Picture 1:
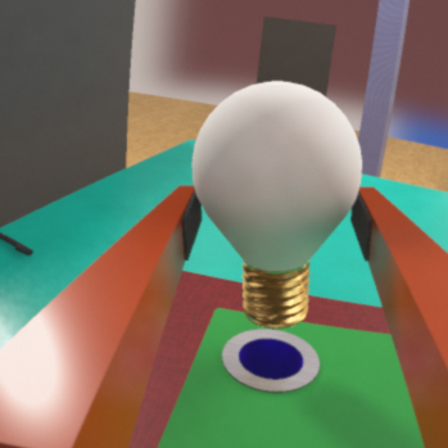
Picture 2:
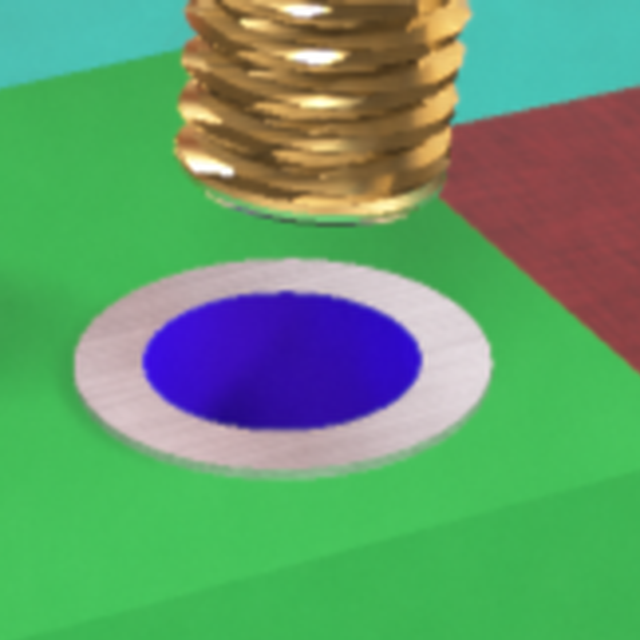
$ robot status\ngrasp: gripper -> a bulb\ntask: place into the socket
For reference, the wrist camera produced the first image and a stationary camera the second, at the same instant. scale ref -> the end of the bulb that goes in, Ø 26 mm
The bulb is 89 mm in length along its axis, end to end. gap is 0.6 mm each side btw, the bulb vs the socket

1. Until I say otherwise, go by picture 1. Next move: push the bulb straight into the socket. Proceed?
Not yet. Tilt the bulb's top 6 degrees right, pivoting on its leading end. Move the bulb 1.0 mm right and 3.6 mm toward the camera. Then guide it straight in.
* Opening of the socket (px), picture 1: (271, 357)
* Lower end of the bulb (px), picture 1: (275, 311)
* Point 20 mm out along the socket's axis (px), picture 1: (277, 319)
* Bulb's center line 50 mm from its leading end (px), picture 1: (276, 193)
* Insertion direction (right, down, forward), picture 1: [-0.12, 0.94, 0.33]
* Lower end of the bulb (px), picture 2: (310, 172)
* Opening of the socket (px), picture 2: (282, 359)
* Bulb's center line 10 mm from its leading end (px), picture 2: (320, 68)
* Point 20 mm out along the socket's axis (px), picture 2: (281, 169)
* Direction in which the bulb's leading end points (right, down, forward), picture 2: [-0.07, 0.81, 0.57]
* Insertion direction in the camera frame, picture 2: [0.02, 0.78, 0.62]
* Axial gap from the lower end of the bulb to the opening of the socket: 21.0 mm
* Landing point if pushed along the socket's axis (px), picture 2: (309, 373)
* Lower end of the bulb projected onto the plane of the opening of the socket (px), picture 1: (269, 352)

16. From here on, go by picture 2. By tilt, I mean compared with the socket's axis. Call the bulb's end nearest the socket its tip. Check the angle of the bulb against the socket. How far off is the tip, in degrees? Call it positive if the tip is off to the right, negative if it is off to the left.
-5°

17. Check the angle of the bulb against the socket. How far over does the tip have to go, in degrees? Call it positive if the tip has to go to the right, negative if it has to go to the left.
+5°
